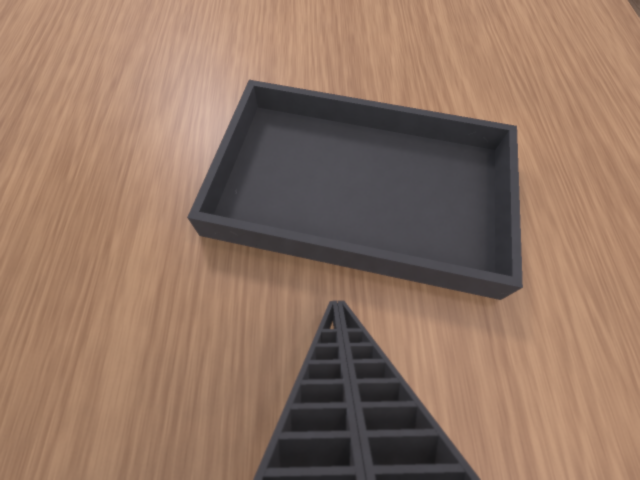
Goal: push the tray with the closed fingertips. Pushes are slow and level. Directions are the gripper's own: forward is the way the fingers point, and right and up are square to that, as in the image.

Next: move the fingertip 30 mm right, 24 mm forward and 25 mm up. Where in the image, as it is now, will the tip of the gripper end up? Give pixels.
(398, 234)

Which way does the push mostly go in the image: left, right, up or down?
up

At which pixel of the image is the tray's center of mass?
(361, 183)

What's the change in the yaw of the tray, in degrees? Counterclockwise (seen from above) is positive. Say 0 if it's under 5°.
13
